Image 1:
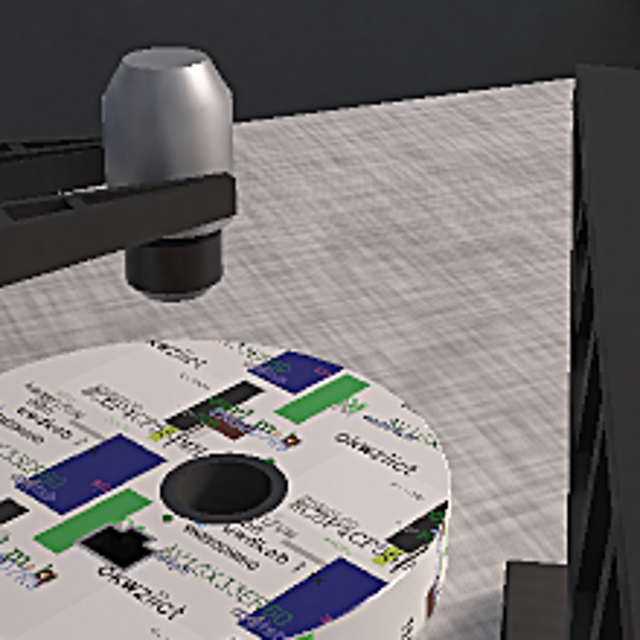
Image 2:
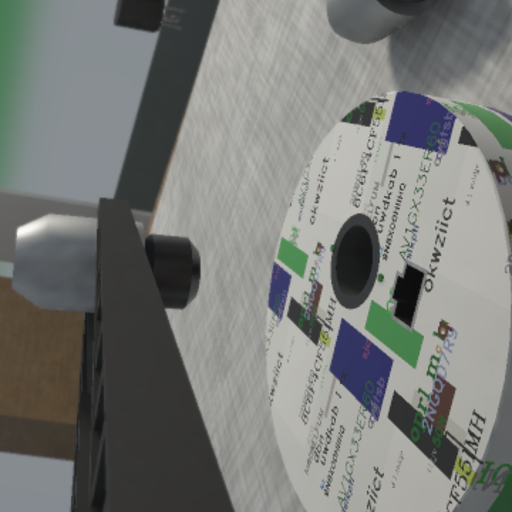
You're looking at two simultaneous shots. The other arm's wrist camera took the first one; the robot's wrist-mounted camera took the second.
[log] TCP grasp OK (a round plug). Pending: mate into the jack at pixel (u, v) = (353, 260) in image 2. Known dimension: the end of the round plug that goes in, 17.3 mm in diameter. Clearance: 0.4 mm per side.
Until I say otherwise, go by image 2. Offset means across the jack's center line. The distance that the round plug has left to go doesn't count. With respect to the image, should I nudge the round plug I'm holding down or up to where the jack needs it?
up
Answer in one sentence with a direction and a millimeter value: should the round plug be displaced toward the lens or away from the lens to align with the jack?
It should be displaced 1.6 mm away from the lens.
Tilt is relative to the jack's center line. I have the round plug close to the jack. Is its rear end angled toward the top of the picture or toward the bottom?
Bottom
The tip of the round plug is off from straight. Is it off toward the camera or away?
toward
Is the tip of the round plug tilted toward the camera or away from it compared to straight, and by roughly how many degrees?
Toward the camera, 3°
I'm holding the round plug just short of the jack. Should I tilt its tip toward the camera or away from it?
Away from the camera.
